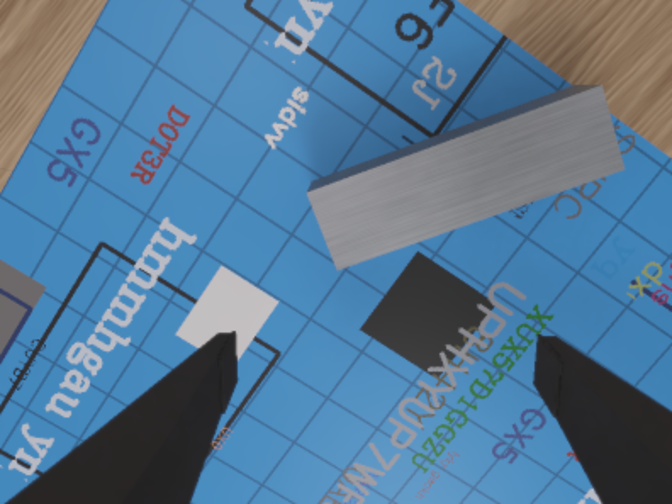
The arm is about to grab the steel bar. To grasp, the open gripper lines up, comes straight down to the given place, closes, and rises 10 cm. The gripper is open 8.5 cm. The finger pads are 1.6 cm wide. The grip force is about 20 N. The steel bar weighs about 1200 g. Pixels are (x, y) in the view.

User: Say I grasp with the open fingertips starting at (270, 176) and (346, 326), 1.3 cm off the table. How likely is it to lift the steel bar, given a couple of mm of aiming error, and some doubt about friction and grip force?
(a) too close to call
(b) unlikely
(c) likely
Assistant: b
